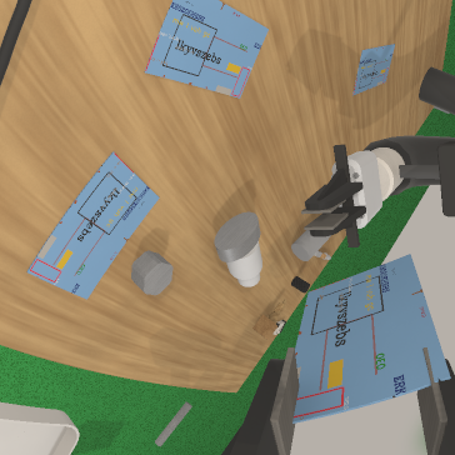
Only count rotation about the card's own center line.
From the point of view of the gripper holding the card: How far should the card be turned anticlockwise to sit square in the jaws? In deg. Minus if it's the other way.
-22.8
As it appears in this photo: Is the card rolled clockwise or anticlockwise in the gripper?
Anticlockwise
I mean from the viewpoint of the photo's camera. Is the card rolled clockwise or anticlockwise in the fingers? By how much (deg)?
22.8° anticlockwise
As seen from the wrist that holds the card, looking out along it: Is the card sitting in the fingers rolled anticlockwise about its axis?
Yes
